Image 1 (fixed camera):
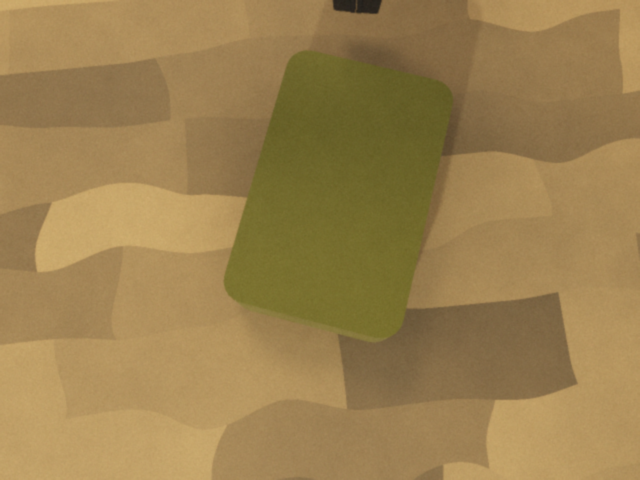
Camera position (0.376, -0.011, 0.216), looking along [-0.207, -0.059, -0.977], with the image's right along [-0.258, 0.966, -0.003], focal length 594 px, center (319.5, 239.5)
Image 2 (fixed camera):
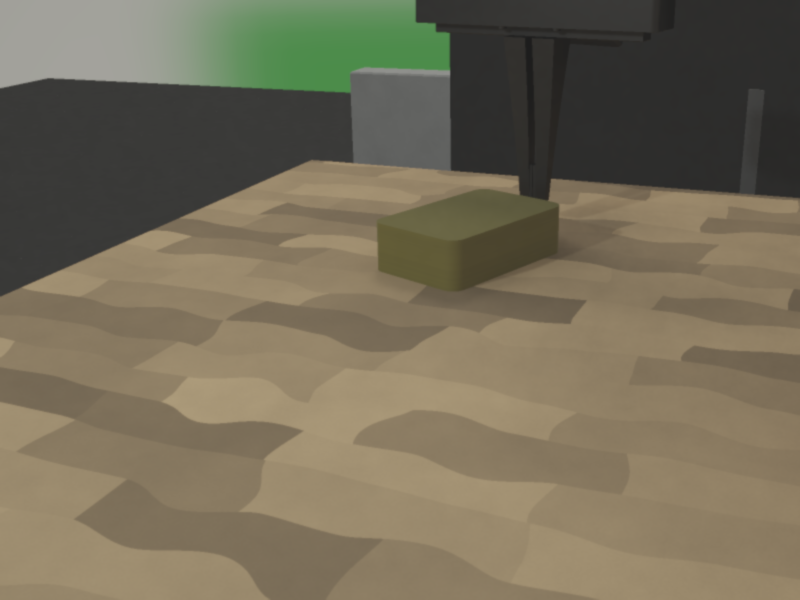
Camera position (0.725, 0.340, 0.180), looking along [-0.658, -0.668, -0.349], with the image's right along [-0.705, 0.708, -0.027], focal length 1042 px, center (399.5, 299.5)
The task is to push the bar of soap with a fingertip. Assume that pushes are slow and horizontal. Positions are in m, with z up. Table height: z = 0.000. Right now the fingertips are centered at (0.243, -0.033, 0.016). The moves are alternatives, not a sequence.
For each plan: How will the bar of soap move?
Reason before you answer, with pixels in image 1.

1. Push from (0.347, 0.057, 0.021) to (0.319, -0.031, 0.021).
Center of mass: (340, 197)
Path: (546, 338) to (308, 193)
Looking along the push, its line passes 0.006 m left of the center of mass.
Pushing on the left turns it clockwise.
Answer: It slides, and turns clockwise by about 25° (seen from above).

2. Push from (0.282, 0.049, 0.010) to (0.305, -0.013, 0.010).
Center of mass: (340, 197)
Path: (546, 160) to (366, 178)
Looking along the push, its line passes 0.007 m right of the center of mass.
Pushing on the right turns it counterclockwise.
Answer: It slides, and turns counterclockwise by about 15° (seen from above).

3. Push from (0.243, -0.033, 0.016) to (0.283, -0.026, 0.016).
Center of mass: (340, 197)
Path: (356, 7) to (346, 107)
Looking along the push, its line passes 0.001 m right of the center of mass.
That leaves almost no lever to turn it.
Answer: It slides along with almost no turn.

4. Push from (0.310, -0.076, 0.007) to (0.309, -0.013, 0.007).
Center of mass: (340, 197)
Path: (200, 151) to (364, 191)
Looking along the push, its line passes 0.006 m left of the center of mass.
Pushing on the left turns it clockwise.
Answer: It slides, and turns clockwise by about 20° (seen from above).

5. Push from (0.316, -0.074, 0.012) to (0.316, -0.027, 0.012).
Center of mass: (340, 197)
Path: (197, 163) to (321, 193)
The line of the push goes through the center of mass.
That leaves almost no lever to turn it.
Answer: It slides along with almost no turn.

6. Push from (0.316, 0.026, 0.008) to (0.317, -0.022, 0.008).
Center of mass: (340, 197)
Path: (463, 234) to (335, 202)
Looking along the push, its line passes 0.001 m left of the center of mass.
That leaves almost no lever to turn it.
Answer: It slides along with almost no turn.
